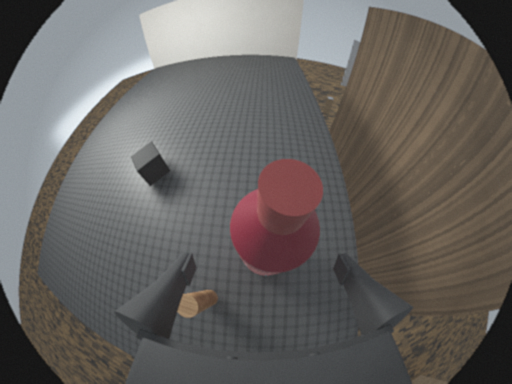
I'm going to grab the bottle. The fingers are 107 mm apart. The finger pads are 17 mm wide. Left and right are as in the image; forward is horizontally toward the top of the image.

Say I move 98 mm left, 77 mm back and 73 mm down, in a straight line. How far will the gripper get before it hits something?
All the way

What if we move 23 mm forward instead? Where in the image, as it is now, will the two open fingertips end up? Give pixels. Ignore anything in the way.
(197, 231) and (331, 233)

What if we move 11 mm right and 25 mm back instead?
(207, 294) and (350, 289)

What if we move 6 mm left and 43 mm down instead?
(203, 265) and (310, 266)

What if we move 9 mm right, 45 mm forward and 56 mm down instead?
(222, 227) and (316, 228)

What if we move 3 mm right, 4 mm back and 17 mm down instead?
(204, 267) and (329, 267)

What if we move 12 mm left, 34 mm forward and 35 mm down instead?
(198, 230) and (305, 233)

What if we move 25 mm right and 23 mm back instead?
(226, 294) and (363, 283)

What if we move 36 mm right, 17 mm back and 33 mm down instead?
(245, 285) and (354, 277)
